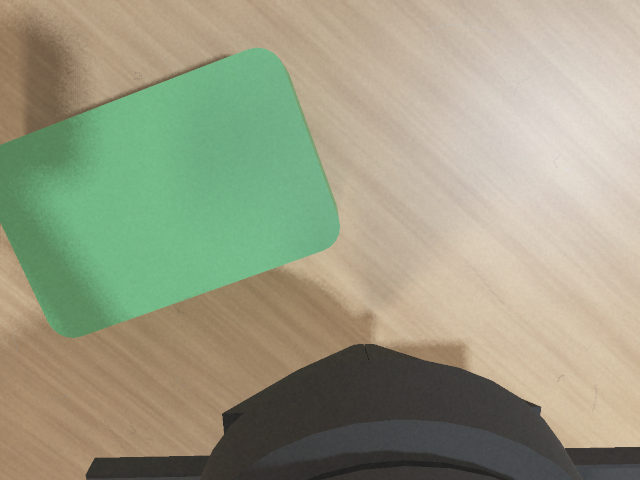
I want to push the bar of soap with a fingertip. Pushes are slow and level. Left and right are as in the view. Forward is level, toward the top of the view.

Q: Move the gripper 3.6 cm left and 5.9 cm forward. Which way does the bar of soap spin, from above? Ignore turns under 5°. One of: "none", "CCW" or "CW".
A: CCW
